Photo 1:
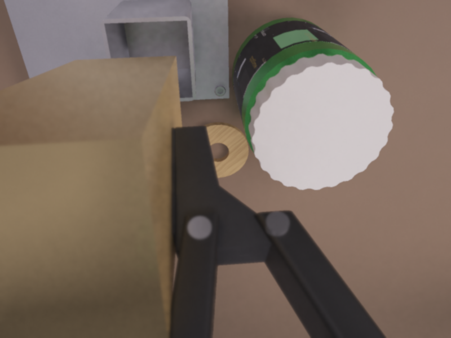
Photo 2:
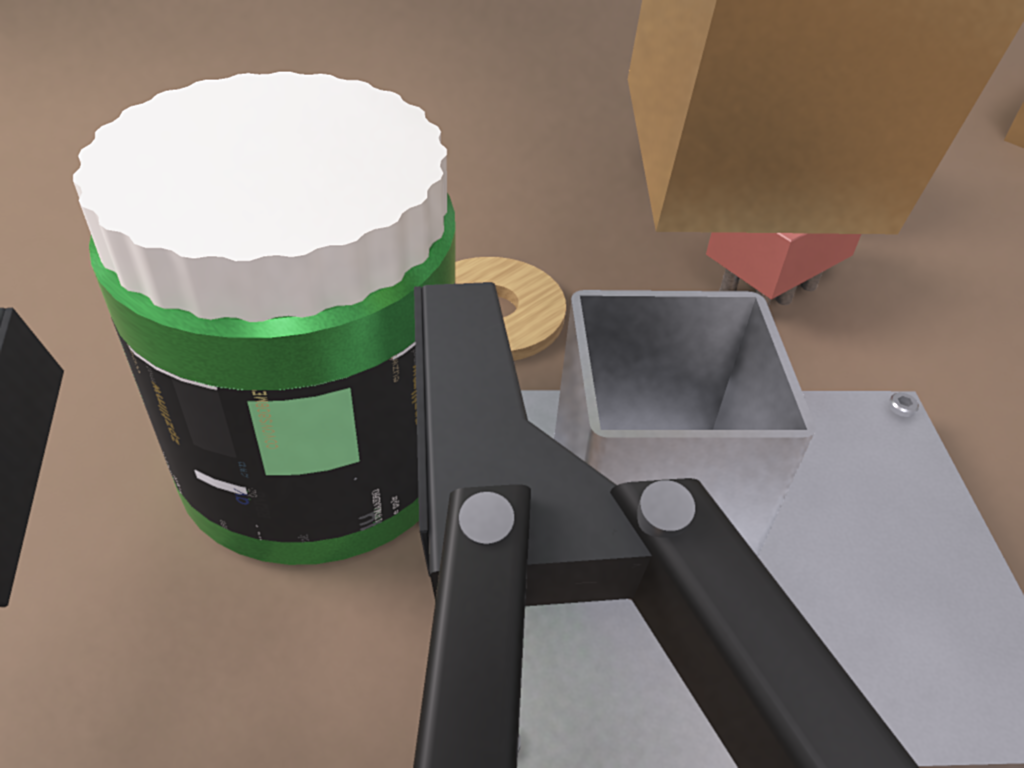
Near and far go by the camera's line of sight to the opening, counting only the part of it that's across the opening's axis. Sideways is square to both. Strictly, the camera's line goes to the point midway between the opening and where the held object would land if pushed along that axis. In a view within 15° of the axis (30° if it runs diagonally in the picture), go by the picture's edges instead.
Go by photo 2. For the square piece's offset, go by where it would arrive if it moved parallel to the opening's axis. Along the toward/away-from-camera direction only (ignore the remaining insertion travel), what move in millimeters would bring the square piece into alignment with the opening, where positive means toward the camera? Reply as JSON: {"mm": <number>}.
{"mm": 4.8}
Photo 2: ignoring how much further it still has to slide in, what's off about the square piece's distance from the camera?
it's too far
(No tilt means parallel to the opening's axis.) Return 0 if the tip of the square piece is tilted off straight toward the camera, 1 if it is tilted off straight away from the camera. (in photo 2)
1
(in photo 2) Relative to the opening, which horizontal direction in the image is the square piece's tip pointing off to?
Left
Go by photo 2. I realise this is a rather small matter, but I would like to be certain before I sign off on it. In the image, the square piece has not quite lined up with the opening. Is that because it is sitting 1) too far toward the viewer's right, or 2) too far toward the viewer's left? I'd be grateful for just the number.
1
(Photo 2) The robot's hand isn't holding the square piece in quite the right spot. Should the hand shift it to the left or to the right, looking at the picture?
It should shift it to the left.
